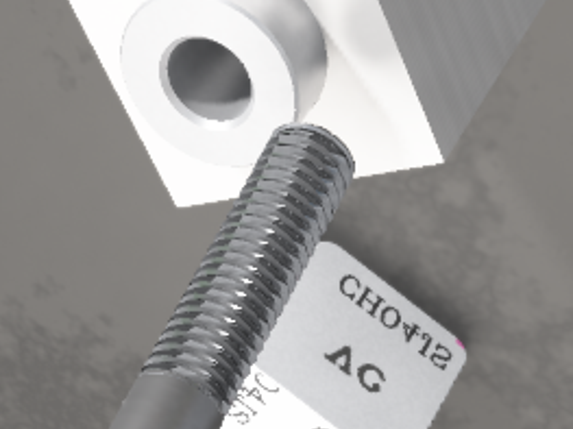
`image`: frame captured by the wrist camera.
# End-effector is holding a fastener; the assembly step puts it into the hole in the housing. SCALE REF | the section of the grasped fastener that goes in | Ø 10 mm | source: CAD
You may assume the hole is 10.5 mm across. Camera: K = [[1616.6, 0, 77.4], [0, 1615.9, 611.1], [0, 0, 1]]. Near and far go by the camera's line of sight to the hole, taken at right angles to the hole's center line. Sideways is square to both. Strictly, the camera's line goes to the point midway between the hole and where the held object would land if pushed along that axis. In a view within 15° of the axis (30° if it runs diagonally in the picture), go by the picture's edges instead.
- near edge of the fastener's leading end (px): [333, 131]
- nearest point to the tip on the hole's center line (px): [177, 120]
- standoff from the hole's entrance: 7.1 mm
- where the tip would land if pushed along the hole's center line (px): [340, 115]
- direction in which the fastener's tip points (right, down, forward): [0.45, -0.83, 0.33]
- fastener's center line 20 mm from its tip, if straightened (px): [231, 270]

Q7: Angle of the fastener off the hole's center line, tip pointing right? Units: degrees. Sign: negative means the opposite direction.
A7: -6

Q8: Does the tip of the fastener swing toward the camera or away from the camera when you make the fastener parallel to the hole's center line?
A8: away

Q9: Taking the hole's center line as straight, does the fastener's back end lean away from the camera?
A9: yes

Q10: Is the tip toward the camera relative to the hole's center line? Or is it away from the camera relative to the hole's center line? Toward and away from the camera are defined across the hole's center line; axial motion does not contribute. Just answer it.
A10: toward

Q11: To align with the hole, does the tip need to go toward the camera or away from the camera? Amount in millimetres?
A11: 8.3 mm away
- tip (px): [313, 153]
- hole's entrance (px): [206, 84]
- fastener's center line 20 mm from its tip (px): [235, 298]
